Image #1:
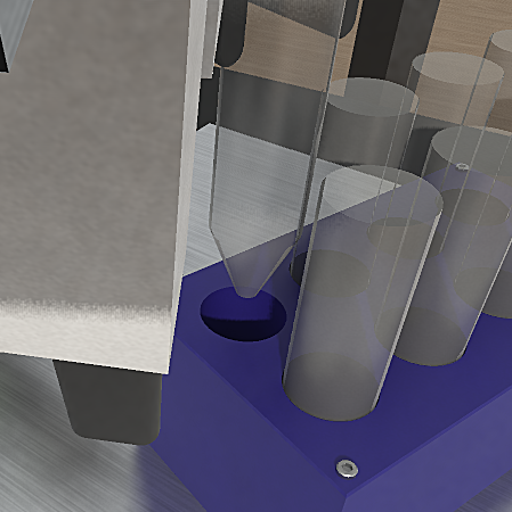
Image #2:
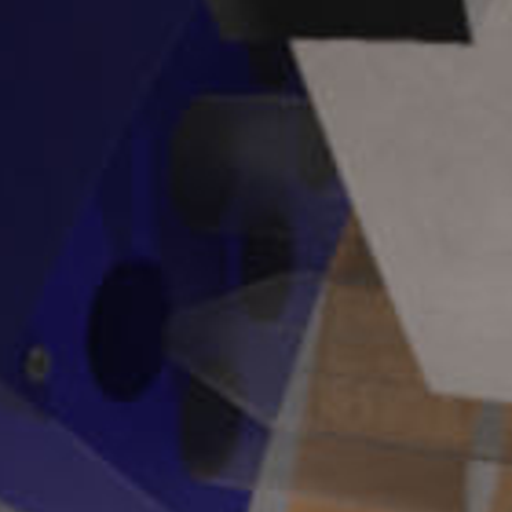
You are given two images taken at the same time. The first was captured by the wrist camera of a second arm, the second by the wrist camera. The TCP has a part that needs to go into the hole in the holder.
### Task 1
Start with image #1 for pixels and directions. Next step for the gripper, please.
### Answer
It's lined up and straight, so slide it straight in.
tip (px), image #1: (246, 291)
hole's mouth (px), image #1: (243, 312)
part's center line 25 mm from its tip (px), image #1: (255, 222)
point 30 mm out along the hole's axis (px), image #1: (253, 233)
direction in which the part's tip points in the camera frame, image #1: [-0.01, 0.73, 0.68]
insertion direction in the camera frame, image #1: [0.00, 0.74, 0.68]
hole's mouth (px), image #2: (131, 328)
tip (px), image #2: (171, 334)
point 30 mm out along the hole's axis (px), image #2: (271, 346)
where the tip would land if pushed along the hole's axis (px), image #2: (132, 329)
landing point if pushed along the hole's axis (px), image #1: (243, 313)
